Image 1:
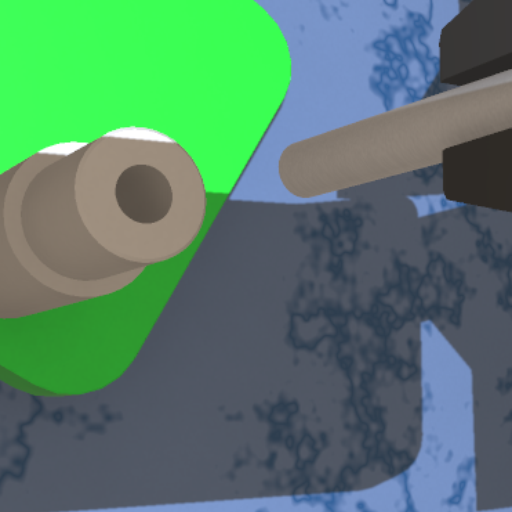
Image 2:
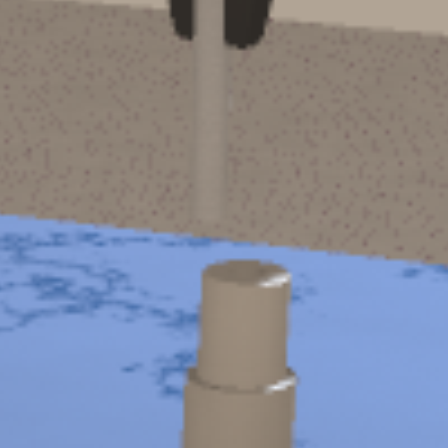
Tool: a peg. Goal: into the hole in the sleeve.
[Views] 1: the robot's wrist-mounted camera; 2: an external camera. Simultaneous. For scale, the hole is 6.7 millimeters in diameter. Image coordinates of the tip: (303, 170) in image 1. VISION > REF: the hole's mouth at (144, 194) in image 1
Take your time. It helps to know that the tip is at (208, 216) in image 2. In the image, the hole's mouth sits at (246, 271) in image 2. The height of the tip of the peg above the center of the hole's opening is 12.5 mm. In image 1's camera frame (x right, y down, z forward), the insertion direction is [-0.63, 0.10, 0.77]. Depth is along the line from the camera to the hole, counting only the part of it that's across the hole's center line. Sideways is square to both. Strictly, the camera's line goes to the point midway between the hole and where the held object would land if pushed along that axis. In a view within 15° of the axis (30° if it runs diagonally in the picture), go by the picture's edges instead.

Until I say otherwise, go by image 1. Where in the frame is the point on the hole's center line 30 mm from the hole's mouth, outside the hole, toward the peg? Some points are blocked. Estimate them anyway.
(277, 138)
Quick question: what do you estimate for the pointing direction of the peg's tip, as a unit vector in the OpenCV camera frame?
[-0.63, 0.07, 0.77]
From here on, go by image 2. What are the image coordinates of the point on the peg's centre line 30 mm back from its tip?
(212, 36)
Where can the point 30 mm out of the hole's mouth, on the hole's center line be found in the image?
(256, 98)
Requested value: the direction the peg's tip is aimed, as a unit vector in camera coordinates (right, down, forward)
[0.03, 0.90, 0.43]
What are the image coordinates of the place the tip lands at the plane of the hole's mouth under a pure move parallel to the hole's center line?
(204, 289)
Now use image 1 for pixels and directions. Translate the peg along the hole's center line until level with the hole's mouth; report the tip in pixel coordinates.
(249, 189)
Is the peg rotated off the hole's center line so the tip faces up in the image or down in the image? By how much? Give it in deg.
up, 2°
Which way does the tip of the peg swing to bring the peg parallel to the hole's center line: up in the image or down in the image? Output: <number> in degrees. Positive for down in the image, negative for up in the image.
2
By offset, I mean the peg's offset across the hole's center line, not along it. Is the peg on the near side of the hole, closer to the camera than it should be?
No
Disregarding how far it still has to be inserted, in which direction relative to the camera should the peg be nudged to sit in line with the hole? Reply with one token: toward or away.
toward
